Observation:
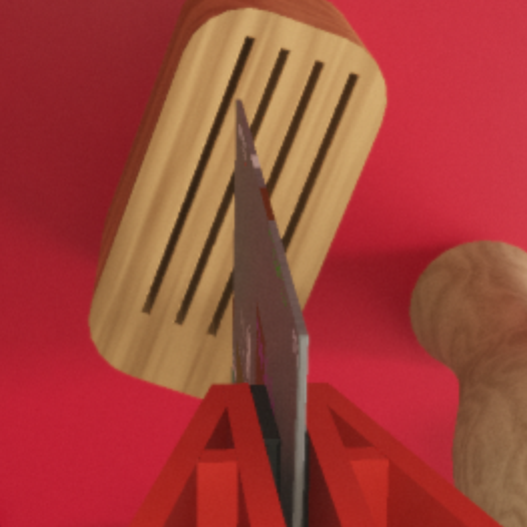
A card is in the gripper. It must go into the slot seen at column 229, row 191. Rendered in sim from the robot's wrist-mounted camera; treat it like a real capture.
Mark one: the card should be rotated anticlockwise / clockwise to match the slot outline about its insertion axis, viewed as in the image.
clockwise

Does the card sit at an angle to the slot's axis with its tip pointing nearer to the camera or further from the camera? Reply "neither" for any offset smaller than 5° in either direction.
neither

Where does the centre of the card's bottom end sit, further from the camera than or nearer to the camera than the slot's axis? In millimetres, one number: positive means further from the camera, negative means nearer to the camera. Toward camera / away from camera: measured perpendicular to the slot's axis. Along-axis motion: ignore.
4.9

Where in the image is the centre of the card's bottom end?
(236, 258)

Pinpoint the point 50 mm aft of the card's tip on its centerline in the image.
(263, 406)

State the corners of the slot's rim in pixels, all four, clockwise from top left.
(279, 52), (287, 55), (183, 322), (175, 319)

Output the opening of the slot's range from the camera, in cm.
22.5 cm

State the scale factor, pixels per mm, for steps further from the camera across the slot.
5.3

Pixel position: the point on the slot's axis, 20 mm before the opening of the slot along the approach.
(234, 230)

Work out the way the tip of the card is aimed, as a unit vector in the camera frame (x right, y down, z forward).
[-0.01, -0.31, 0.95]

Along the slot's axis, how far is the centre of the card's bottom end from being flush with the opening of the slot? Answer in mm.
19.7 mm

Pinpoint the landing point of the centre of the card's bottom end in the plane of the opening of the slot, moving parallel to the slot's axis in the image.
(231, 217)

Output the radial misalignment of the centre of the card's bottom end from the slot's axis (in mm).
5.0 mm
